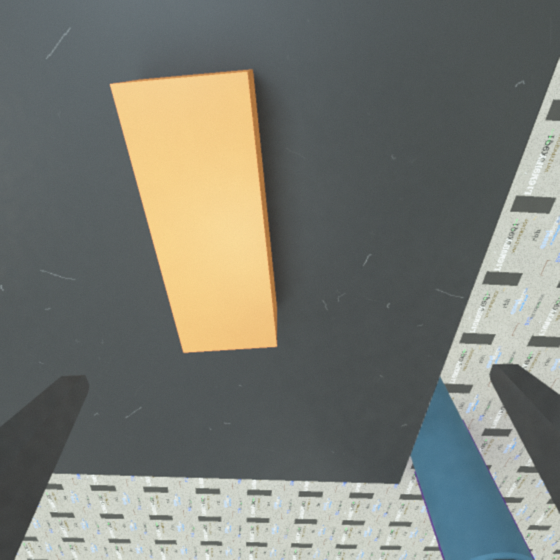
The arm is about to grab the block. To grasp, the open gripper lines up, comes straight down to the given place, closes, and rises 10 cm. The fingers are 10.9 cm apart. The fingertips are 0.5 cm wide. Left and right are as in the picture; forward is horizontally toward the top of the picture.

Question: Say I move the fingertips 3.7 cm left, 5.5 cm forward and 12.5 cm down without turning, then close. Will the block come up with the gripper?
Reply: Yes

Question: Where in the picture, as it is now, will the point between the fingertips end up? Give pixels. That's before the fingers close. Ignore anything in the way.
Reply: (206, 103)

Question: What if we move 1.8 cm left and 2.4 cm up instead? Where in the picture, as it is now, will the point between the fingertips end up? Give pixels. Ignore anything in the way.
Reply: (205, 453)

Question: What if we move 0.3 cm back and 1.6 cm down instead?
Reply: (286, 345)

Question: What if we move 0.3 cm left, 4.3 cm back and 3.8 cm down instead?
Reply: (276, 384)

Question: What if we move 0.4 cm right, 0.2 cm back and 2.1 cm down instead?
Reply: (297, 330)
